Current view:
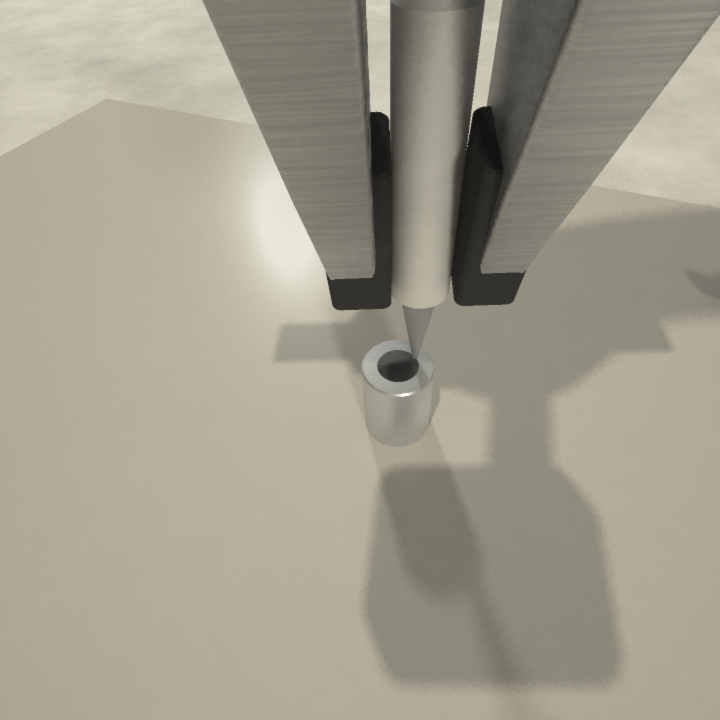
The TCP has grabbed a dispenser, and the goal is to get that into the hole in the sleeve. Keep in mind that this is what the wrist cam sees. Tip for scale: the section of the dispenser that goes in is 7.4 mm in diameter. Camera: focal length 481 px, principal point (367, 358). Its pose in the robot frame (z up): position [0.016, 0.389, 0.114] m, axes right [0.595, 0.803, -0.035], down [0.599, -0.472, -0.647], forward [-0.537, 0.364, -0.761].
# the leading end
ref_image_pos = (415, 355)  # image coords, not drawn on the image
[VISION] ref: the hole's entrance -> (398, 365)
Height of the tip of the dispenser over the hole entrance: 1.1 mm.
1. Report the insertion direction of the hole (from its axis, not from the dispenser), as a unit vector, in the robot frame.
[0.00, 0.00, -1.00]

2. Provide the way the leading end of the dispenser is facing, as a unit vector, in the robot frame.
[0.00, 0.00, -1.00]

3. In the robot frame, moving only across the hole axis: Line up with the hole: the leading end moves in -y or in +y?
-y

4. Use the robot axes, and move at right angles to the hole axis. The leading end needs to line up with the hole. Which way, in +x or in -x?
-x

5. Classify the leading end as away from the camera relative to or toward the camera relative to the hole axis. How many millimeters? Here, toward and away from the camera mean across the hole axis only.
Away, 2.0 mm

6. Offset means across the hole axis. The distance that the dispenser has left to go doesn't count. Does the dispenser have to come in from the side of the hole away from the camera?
Yes
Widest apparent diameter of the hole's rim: 42 px
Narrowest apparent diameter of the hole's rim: 32 px
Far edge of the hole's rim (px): (398, 349)
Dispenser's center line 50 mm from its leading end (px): (429, 123)
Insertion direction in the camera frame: [0.04, 0.65, 0.76]
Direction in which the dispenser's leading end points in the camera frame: [0.04, 0.65, 0.76]
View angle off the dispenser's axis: 41 deg
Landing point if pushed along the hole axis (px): (415, 359)
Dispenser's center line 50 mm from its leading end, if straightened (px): (429, 123)
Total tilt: 0 deg
